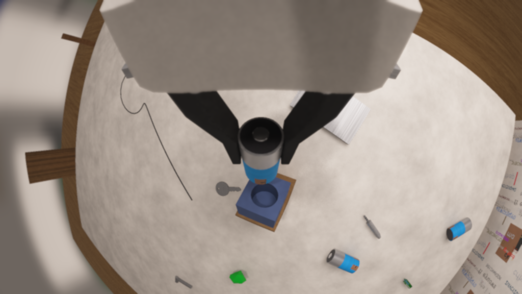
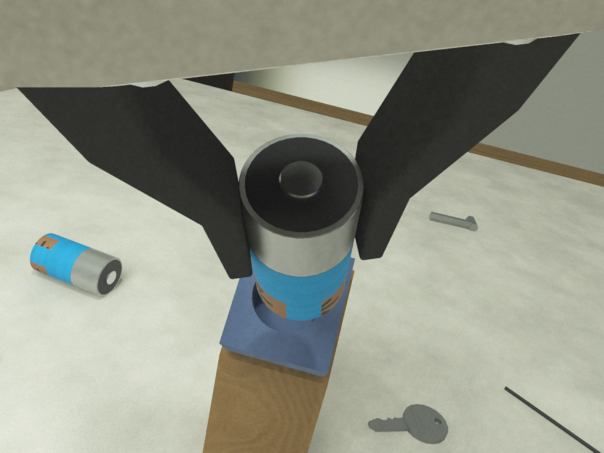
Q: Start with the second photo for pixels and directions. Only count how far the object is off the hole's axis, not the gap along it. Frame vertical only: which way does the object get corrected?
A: Toward the top
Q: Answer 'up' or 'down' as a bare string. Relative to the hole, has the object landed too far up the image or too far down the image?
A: down
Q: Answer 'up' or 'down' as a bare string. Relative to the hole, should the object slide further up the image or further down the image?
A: up
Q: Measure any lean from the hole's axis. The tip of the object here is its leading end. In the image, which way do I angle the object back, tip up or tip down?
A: Tip up
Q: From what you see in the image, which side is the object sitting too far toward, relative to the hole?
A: The right
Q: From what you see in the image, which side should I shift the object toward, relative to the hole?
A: The left
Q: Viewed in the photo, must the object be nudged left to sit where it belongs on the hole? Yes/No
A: Yes
